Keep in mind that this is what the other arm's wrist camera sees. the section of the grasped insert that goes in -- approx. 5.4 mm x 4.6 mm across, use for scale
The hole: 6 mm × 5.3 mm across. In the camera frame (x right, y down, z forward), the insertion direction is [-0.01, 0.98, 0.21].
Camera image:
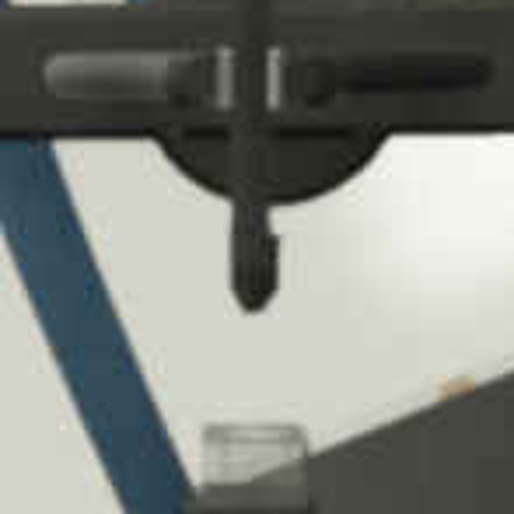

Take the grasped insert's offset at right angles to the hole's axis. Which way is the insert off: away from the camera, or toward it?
away

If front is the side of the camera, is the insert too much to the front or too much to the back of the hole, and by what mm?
Too much to the back, 13.6 mm.

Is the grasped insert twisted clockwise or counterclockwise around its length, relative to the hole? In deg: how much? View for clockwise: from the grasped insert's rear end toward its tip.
Can't tell exactly from this view: somewhere between 32.0° clockwise and 1.0° counterclockwise. I'd look again from closer, or from another side.

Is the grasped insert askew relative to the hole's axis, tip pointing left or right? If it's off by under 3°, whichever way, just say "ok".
ok

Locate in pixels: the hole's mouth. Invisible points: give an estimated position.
x=253, y=433

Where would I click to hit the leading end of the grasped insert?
x=251, y=312

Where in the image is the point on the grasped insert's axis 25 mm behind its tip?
x=251, y=68

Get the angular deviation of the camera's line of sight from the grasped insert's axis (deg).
78.5°

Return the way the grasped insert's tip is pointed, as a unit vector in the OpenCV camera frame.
[0.02, 0.96, 0.27]

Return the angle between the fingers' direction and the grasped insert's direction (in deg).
90.0°

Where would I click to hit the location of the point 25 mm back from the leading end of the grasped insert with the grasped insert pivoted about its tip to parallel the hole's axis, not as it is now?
x=257, y=69

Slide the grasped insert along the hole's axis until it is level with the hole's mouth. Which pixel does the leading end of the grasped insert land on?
x=248, y=403

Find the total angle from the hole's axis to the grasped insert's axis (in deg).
3.7°
